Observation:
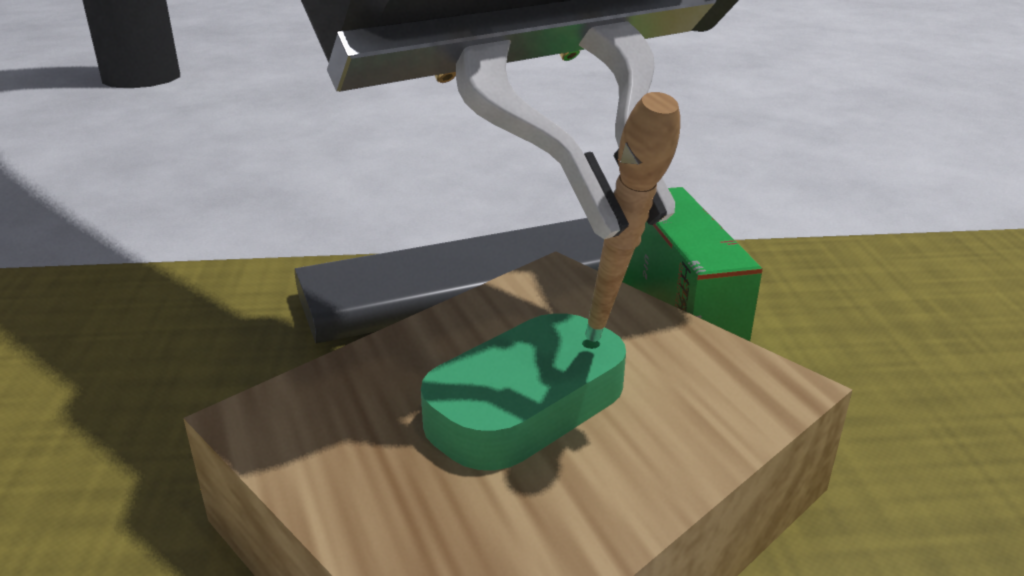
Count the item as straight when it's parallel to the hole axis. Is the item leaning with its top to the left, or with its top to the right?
Top to the right
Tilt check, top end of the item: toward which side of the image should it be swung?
Left
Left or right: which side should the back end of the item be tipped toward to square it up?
Left
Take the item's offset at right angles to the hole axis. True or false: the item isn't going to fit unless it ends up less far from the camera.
False
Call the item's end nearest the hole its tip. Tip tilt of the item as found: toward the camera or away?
As found, the tip is tilted 16° away from the camera.
